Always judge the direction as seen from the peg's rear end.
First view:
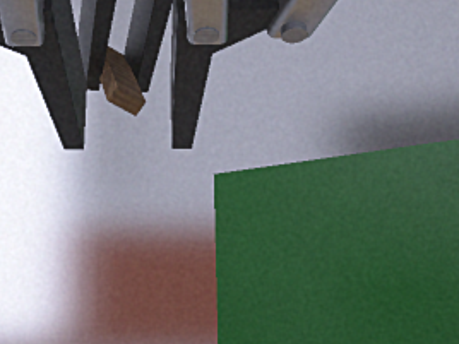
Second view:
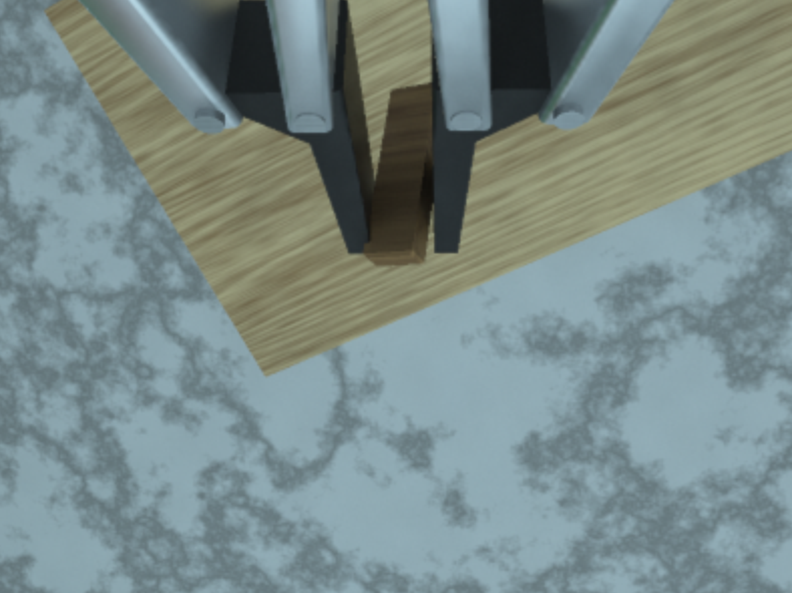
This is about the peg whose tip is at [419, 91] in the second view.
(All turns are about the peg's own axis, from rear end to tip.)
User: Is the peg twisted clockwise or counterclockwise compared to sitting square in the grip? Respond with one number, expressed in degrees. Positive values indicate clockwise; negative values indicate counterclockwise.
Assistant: -24
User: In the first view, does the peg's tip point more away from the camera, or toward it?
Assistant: toward
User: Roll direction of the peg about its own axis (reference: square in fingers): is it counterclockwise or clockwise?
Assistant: counterclockwise
